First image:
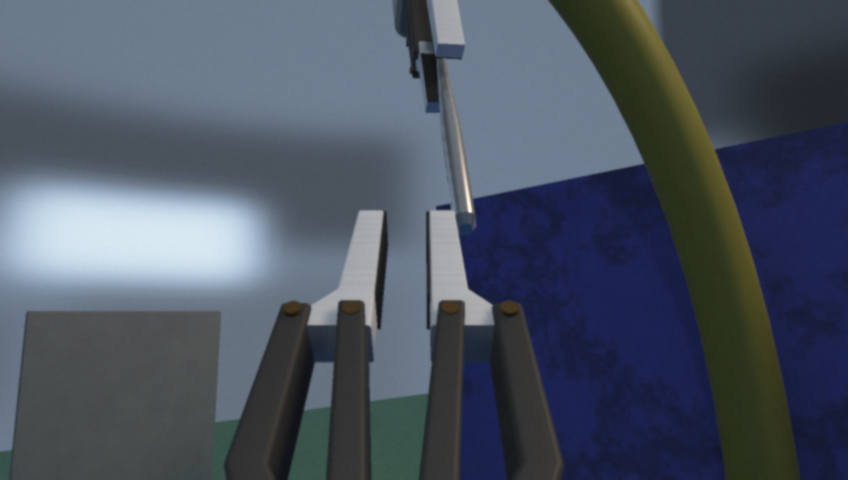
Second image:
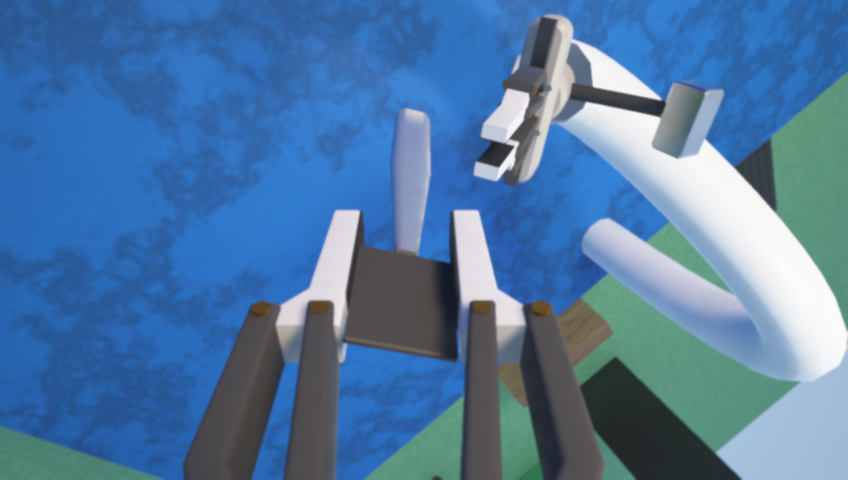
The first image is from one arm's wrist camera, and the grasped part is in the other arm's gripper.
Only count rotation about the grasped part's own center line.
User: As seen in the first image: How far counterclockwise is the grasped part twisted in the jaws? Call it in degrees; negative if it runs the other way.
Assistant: +14
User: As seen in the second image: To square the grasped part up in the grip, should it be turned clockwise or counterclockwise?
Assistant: counterclockwise
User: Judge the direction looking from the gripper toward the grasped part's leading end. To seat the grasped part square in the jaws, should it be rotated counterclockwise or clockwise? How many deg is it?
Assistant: counterclockwise, 14°
